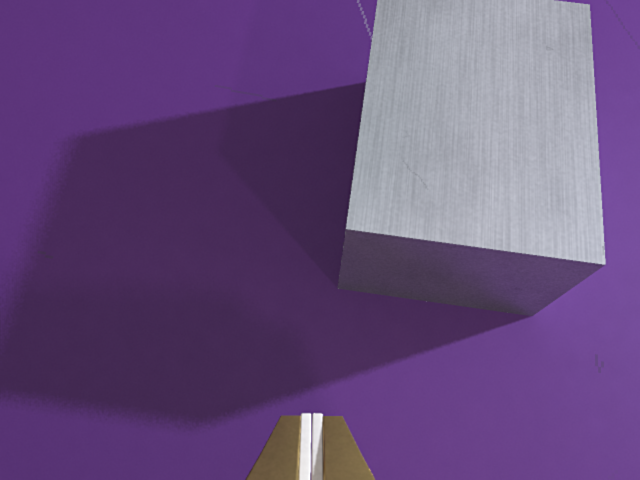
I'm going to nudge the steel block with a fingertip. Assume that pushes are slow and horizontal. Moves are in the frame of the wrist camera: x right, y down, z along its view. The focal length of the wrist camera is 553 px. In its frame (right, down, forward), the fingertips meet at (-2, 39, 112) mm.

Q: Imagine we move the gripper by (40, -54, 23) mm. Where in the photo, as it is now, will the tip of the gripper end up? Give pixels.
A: (477, 181)

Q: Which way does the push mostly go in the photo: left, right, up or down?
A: up

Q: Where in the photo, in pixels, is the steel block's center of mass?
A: (458, 152)

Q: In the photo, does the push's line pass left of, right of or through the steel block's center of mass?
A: Right of it

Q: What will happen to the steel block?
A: It slides, and turns counterclockwise by about 10° (seen from above).

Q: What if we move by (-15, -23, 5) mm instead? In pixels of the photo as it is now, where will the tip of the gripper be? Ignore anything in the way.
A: (243, 318)

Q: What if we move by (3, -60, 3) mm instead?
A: (327, 140)
